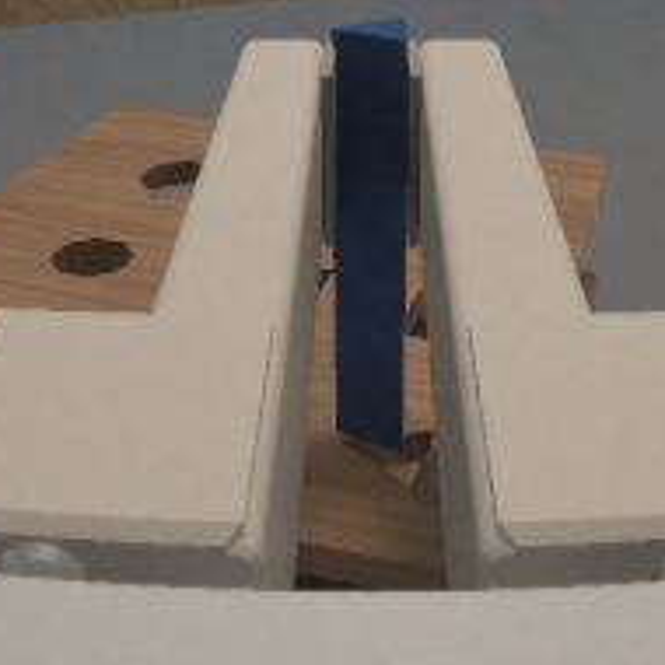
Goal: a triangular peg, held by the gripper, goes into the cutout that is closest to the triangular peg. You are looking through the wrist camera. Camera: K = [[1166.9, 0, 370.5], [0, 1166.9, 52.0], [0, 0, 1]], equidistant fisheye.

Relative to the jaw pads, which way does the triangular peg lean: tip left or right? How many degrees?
0°
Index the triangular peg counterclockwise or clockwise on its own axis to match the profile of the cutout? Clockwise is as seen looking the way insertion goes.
Clockwise
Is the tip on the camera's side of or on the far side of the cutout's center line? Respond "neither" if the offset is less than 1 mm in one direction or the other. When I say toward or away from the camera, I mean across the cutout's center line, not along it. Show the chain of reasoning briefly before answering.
Tip at [380, 431], cutout at [397, 451]
Gap along the axis ≈ 0.1 mm
Pushed straight in, it lands at [380, 431]
Its miss has a component of 19.4 px away from the camera
Scale that way ≈ 3.92 px/mm
Offset = 19.4 / 3.92 = 4.9 mm
Answer: Far side
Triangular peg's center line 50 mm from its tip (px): [381, 120]
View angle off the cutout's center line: 53°
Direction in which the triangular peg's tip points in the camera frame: [0.00, 0.96, 0.30]
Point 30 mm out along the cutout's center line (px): [399, 273]
